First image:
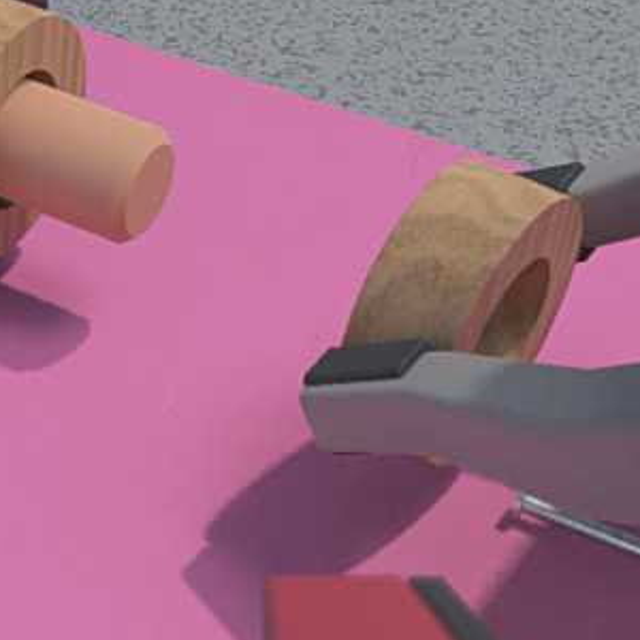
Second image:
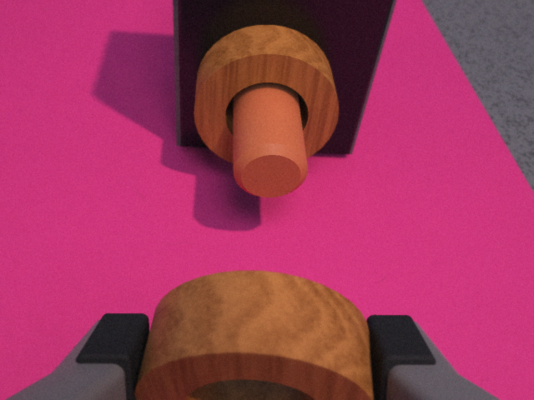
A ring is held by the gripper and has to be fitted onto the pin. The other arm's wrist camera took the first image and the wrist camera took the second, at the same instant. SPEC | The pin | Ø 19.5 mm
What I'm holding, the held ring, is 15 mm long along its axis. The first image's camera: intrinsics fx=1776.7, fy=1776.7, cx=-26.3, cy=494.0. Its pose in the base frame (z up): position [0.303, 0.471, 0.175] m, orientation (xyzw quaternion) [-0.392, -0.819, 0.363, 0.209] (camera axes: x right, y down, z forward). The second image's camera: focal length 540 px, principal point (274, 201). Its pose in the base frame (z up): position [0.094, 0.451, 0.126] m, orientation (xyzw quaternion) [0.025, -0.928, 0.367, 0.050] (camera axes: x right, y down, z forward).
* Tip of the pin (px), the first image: (150, 190)
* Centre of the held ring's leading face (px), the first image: (412, 292)
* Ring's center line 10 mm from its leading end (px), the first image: (473, 320)
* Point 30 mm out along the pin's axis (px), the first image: (320, 255)
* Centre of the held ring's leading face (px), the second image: (260, 333)
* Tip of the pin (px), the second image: (271, 177)
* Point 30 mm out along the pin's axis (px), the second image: (277, 272)
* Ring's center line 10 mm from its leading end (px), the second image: (256, 381)
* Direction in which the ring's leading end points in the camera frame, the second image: [0.06, -0.72, 0.69]
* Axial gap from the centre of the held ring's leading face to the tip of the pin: 0.0466 m
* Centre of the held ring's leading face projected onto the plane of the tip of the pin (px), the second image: (254, 168)
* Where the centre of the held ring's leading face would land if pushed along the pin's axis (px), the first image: (138, 187)

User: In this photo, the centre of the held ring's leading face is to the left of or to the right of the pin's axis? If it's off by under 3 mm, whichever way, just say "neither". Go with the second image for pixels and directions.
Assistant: Left

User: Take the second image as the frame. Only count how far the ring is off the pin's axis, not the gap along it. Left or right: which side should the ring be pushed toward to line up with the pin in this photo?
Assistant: right

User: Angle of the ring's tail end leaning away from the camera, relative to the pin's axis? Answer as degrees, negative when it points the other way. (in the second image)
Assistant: -1.0

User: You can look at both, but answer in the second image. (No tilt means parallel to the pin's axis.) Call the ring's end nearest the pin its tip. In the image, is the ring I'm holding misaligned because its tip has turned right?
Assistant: Yes

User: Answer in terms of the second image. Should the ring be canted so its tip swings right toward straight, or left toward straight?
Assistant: Left

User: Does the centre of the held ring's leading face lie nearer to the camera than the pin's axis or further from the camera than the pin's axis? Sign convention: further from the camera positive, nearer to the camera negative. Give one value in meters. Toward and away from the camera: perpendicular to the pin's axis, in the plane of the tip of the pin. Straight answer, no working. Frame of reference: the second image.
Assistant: -0.0033

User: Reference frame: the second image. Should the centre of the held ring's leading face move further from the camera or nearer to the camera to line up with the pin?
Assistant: Further

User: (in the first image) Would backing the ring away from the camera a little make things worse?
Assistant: No

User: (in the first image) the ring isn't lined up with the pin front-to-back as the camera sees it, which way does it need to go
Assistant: back, away from the camera
